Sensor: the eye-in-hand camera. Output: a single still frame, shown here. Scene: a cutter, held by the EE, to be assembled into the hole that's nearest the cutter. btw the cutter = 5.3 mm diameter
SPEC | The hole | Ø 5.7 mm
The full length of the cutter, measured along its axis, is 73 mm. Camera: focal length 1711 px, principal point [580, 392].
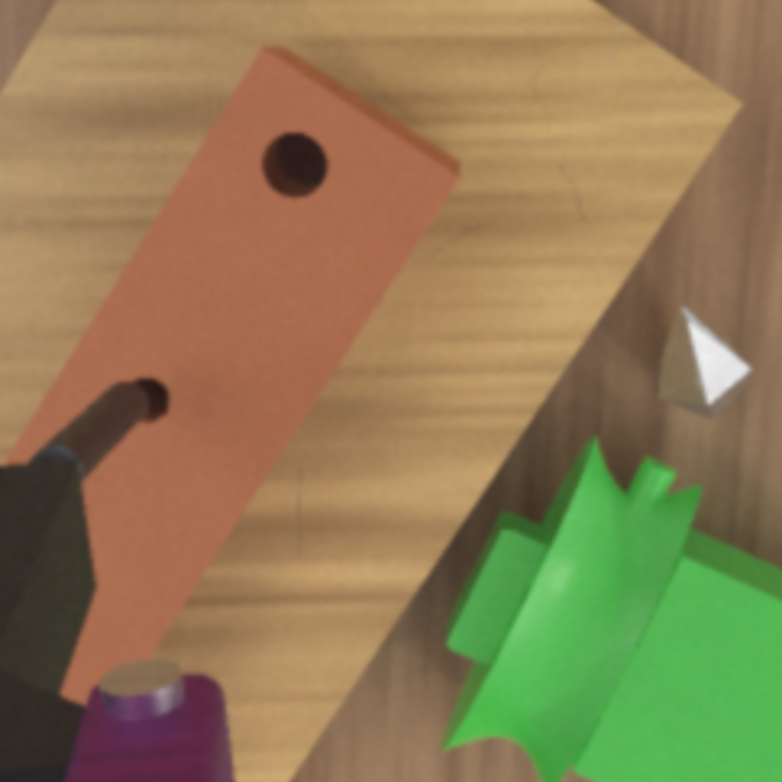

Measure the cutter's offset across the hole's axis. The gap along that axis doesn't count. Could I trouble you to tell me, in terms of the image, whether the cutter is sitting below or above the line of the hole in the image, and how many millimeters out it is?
Above, 2.1 mm
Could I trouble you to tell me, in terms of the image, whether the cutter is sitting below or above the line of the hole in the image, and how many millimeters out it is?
Above, 2.1 mm
